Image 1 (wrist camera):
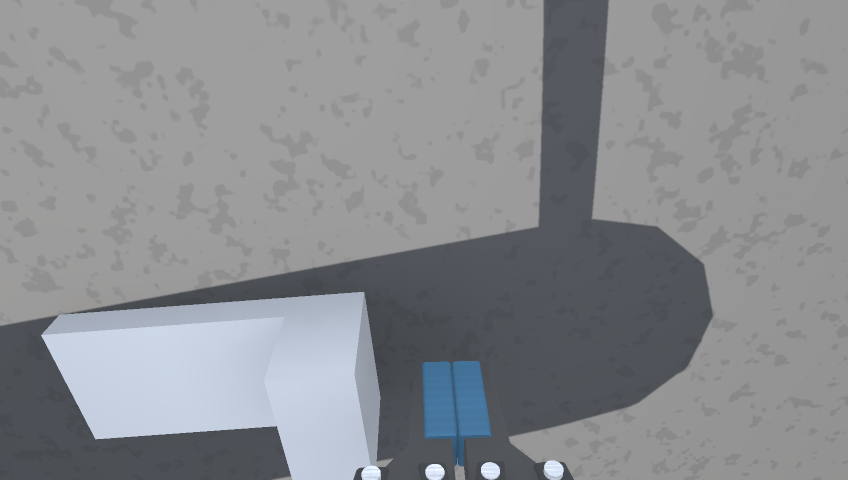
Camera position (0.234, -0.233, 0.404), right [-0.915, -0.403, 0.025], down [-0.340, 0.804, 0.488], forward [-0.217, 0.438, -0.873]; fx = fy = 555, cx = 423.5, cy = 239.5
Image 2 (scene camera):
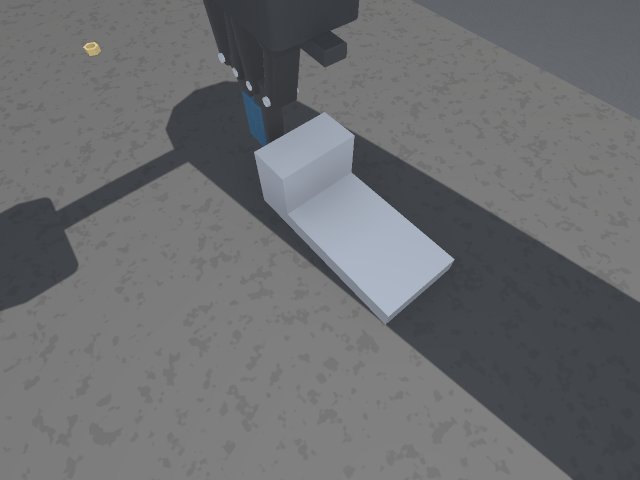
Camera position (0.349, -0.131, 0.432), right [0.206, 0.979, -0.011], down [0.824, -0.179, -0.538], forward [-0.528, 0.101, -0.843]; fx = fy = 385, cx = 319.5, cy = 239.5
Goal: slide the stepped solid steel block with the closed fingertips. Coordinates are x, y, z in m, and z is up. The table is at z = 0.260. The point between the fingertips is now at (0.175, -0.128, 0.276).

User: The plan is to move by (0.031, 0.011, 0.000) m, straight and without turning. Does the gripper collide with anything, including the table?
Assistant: Yes.

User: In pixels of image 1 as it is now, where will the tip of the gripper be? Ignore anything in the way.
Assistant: (342, 371)
